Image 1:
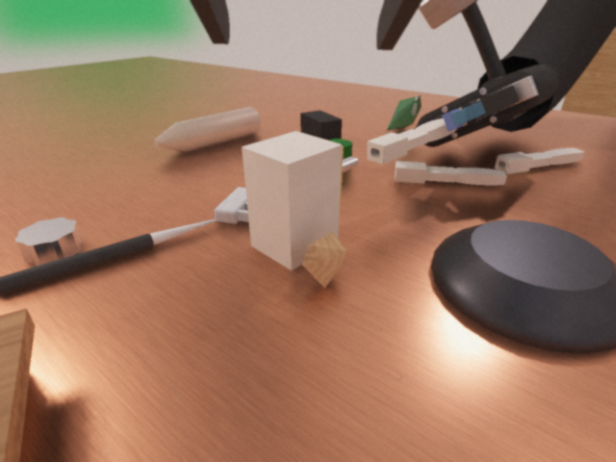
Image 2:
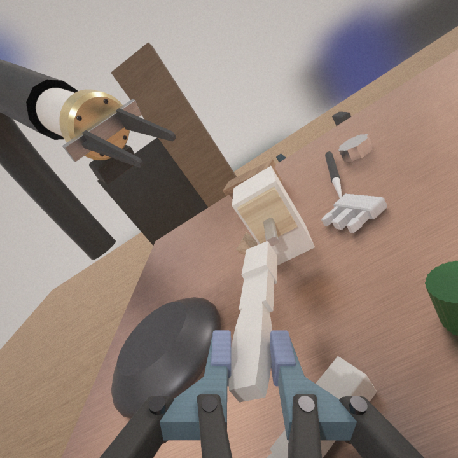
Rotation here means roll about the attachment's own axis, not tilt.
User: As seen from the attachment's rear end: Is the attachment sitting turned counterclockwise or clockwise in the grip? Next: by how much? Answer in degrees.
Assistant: Counterclockwise, 31°

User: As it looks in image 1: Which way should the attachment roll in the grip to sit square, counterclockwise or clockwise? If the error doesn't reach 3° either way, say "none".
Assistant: Counterclockwise

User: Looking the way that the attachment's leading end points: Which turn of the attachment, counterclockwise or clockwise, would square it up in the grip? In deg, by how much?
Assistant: Clockwise, 31°

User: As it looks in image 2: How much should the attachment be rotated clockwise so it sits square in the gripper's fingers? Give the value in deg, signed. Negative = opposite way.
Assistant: +31
